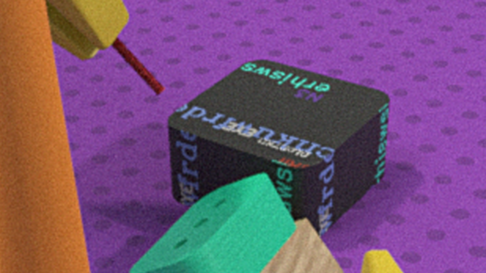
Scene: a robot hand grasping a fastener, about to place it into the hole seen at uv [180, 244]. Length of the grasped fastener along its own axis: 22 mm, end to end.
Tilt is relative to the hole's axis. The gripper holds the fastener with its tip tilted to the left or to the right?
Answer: The tip is tilted to the right.
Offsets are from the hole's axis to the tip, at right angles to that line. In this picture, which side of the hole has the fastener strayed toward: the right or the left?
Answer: It has strayed toward the right.
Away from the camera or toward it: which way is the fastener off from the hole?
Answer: away
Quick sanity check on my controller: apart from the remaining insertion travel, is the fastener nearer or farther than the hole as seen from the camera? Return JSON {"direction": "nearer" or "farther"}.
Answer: {"direction": "farther"}
